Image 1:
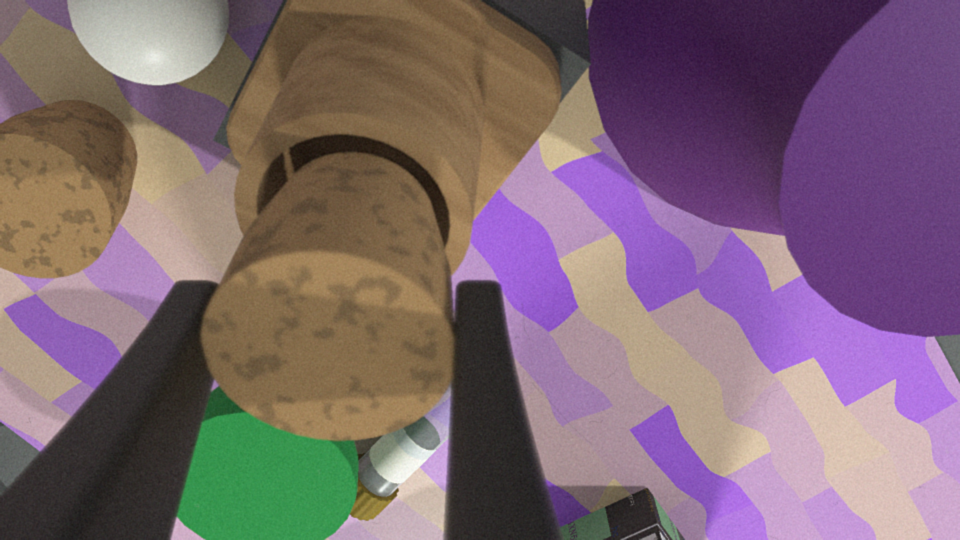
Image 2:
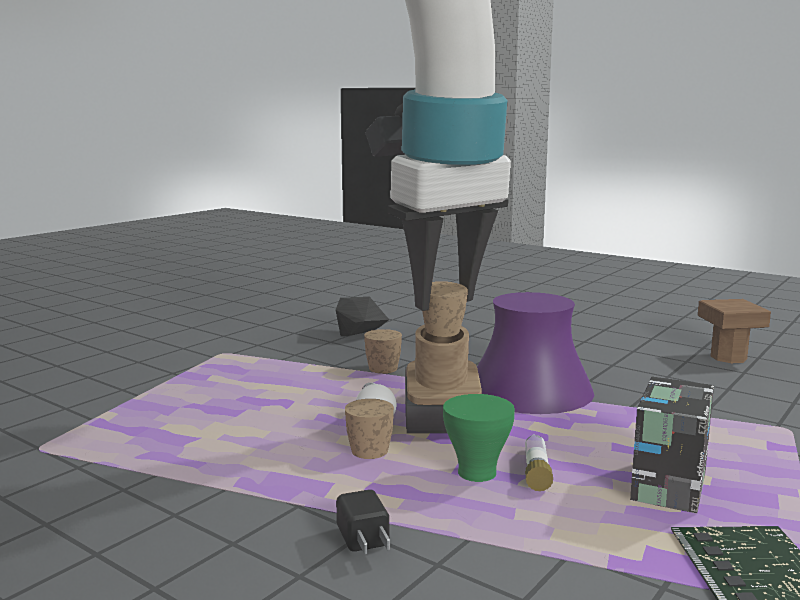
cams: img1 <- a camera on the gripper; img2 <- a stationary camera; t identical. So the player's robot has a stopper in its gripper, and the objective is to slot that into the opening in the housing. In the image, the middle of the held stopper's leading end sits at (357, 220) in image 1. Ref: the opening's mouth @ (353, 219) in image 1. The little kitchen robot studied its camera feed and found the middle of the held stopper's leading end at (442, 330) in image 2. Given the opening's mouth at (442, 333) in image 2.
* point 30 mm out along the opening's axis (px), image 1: (317, 340)
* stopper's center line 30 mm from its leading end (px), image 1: (332, 338)
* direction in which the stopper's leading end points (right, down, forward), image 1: [0.00, -0.60, 0.80]
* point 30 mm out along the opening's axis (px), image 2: (443, 297)
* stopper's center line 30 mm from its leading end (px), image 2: (444, 293)
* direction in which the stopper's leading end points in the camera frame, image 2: [-0.03, 0.94, 0.34]
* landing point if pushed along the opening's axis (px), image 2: (442, 332)
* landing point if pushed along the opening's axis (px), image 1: (359, 213)
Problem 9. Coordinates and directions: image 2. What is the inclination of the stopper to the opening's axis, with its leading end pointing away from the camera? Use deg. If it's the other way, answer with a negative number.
-4
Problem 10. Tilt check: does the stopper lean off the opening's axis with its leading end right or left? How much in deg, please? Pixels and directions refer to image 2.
left, 1°
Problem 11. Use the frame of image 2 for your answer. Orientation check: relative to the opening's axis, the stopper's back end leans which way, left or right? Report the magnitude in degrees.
right, 1°
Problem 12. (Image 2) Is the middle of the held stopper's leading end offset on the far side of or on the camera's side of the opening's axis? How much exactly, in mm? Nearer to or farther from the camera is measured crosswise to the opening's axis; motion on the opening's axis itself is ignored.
far side, 1.6 mm
